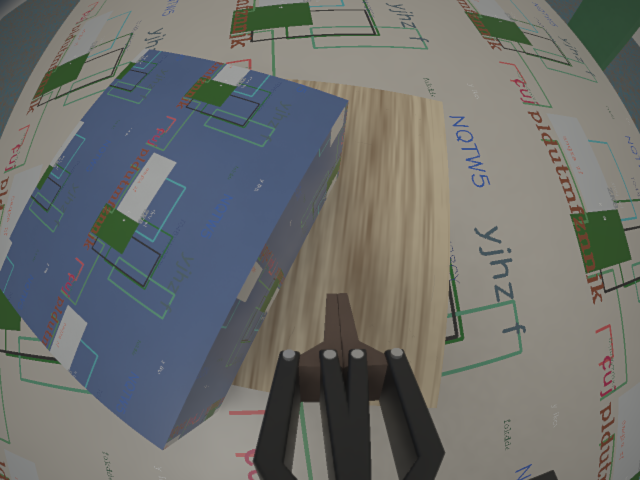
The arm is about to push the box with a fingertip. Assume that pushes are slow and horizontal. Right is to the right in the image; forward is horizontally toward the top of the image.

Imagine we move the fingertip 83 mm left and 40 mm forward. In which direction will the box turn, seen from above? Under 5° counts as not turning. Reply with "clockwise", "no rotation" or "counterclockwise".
no rotation
